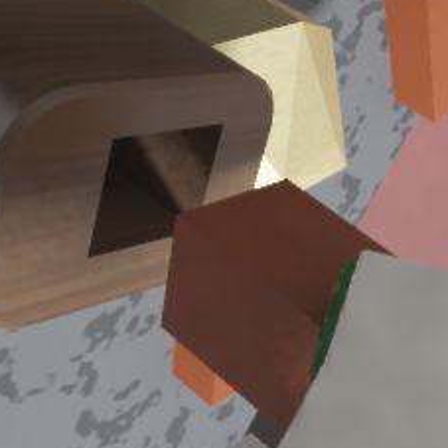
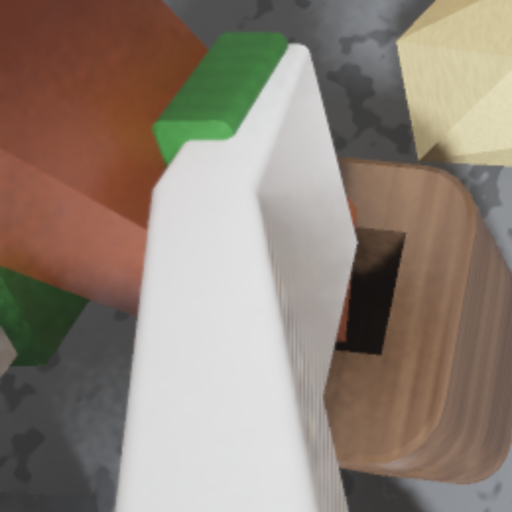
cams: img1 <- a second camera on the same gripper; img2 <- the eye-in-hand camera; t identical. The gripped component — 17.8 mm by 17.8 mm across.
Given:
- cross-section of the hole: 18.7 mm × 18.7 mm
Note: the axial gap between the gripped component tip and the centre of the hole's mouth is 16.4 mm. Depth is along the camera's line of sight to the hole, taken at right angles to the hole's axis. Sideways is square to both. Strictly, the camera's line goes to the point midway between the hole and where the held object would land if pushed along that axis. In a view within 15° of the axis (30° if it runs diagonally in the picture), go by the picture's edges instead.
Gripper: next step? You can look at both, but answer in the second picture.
Roll the gripped component 7° clockwise, as seen from its rear end. Move the gripped component 1 mm right and 3 mm up in the image. Then slide it straight in.
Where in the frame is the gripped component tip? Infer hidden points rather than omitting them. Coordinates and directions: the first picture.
(221, 247)
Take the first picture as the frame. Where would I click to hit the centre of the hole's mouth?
(158, 188)
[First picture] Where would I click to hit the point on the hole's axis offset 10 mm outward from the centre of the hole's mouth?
(204, 222)
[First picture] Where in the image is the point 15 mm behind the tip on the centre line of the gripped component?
(298, 308)
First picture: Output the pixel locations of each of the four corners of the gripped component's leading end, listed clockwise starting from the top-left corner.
(177, 214), (279, 180), (259, 275), (161, 317)
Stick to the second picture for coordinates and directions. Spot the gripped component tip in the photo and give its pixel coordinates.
(285, 275)
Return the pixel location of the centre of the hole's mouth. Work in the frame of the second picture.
(332, 285)
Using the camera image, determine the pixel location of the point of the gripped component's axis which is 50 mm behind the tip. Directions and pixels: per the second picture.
(63, 130)
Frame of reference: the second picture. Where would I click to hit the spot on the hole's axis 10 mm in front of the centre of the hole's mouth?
(309, 268)
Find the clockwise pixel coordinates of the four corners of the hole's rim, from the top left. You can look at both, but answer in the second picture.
(286, 219), (406, 232), (381, 355), (255, 341)
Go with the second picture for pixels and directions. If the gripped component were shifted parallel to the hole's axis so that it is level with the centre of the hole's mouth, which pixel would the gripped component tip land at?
(325, 302)
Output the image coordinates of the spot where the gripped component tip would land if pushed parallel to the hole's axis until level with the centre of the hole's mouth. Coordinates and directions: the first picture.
(142, 188)
